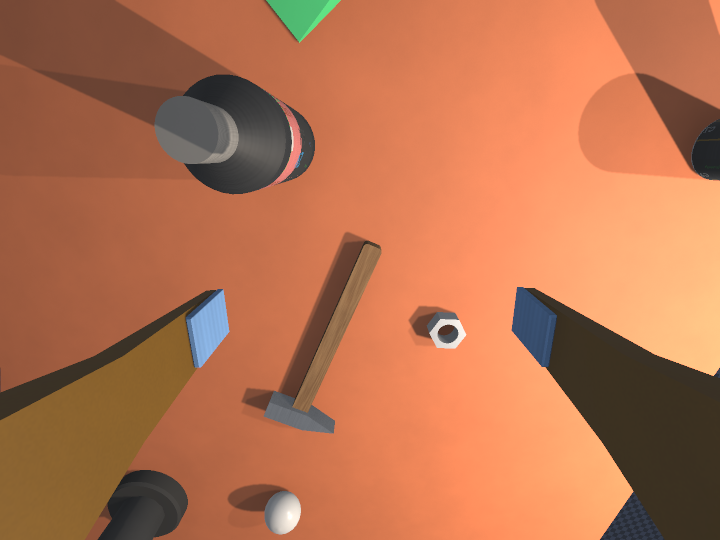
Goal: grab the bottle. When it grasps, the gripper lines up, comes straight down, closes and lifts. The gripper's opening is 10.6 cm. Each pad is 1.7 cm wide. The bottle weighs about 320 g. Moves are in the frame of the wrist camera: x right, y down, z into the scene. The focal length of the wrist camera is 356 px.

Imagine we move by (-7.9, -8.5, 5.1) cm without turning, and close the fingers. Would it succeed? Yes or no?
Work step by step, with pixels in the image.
Open fingertips: (110, 134) and (315, 131)
Their height above the table: 14.4 cm
Way in: clear.
The fingers overlap it by 2.8 cm from their tips.
Width at the pads: 2.7 cm
Once gripped, the pads press on it head-on.
Weight: about 320 g
Center of mass: (255, 140), 0.1 cm horizontally from the middle of where it's gripped
The pads can hold that.
Answer: Yes
